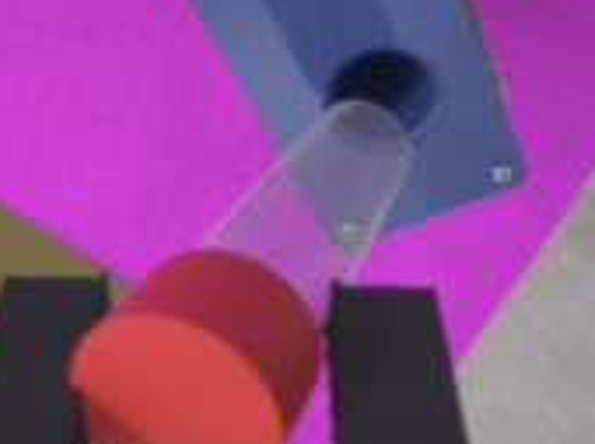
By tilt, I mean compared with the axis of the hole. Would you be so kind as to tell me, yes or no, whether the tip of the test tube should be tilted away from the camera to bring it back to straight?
No
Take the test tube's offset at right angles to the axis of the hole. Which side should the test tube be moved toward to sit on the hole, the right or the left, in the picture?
right
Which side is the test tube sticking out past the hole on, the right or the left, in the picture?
left
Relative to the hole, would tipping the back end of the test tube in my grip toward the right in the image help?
Yes
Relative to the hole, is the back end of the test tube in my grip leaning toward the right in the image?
No
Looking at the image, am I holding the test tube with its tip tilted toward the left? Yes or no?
No
